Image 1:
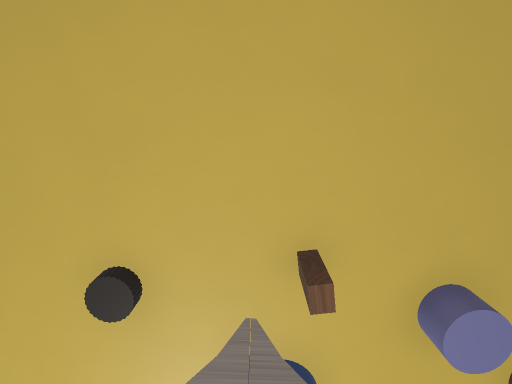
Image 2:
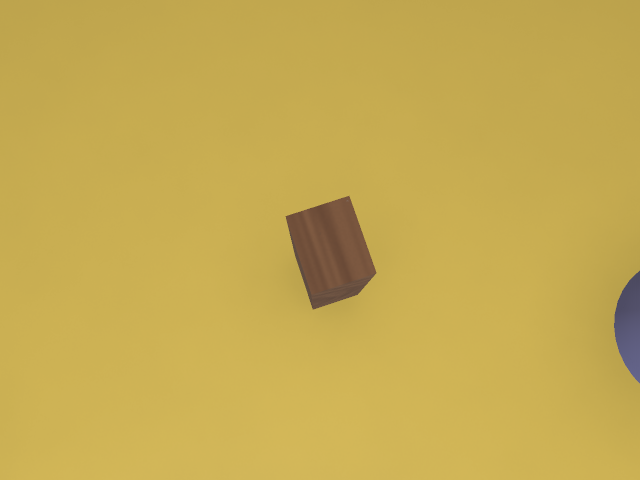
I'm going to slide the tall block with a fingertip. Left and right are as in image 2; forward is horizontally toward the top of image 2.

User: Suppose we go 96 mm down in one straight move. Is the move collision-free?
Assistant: Yes.
